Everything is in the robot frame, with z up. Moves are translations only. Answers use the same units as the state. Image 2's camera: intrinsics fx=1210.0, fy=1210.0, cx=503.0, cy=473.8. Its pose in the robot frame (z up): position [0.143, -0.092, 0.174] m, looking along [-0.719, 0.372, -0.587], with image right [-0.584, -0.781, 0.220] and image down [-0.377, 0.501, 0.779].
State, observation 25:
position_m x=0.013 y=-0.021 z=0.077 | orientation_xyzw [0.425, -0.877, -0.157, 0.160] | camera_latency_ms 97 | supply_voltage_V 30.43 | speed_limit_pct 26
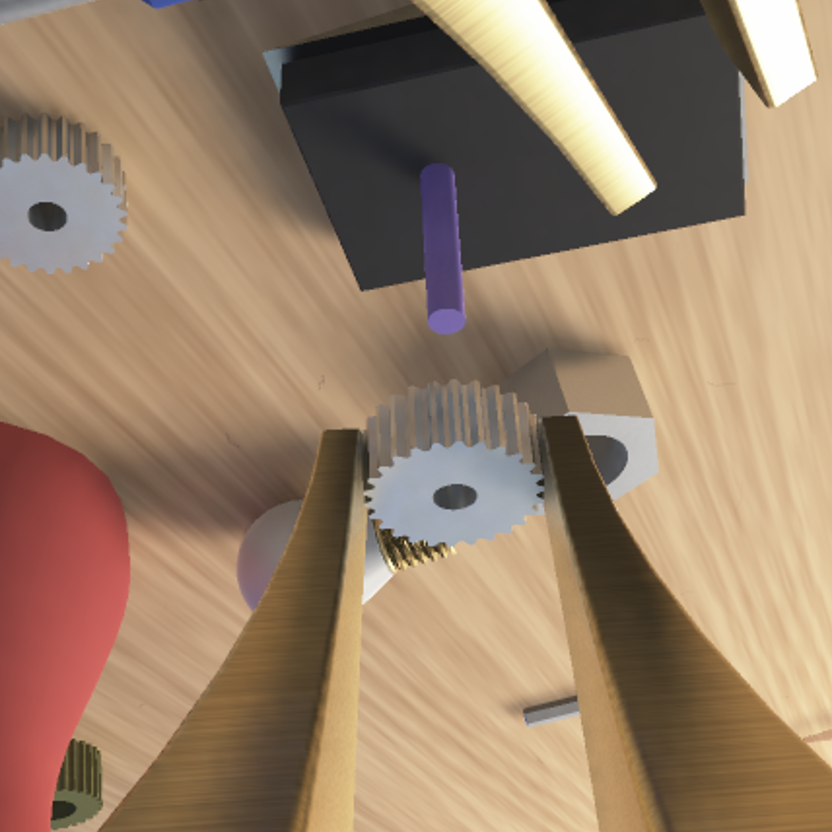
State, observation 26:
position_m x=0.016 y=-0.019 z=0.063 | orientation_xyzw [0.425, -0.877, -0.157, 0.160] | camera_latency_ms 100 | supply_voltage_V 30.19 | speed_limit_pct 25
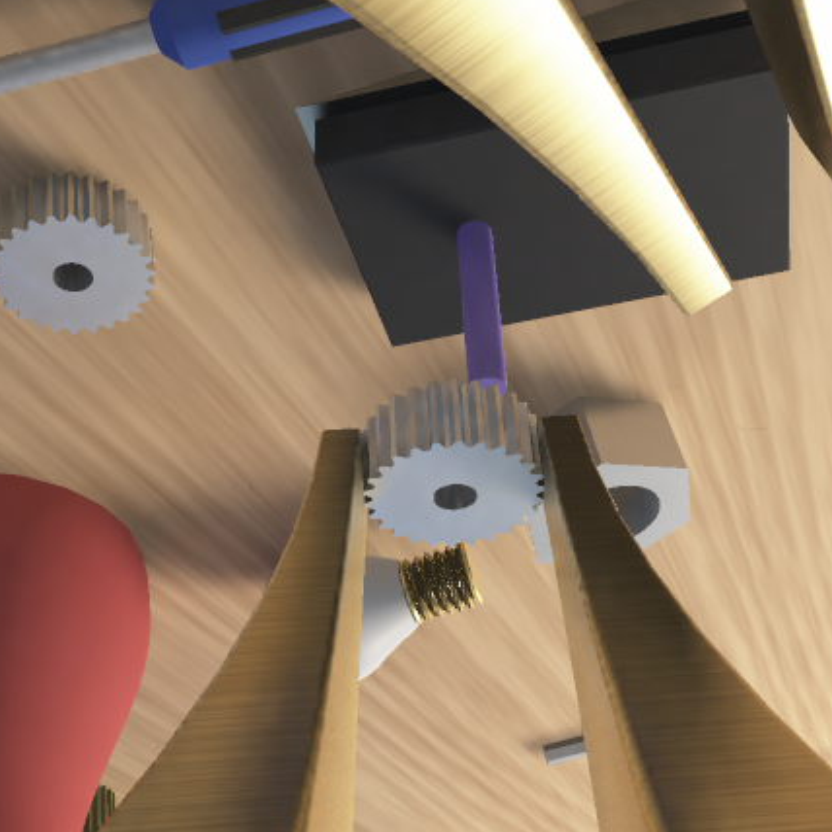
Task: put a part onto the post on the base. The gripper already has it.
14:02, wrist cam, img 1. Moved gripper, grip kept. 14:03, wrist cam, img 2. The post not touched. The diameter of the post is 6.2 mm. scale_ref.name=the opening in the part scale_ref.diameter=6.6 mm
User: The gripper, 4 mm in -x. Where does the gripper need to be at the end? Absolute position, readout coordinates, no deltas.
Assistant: x=0.012 y=-0.019 z=0.063
